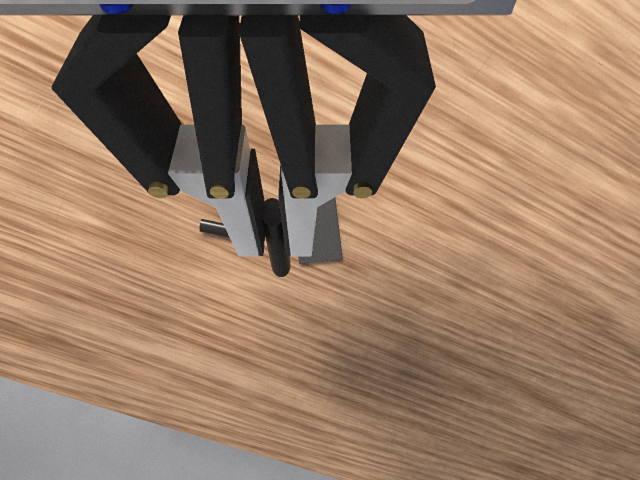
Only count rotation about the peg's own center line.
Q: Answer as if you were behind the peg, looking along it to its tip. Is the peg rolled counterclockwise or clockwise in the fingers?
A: counterclockwise
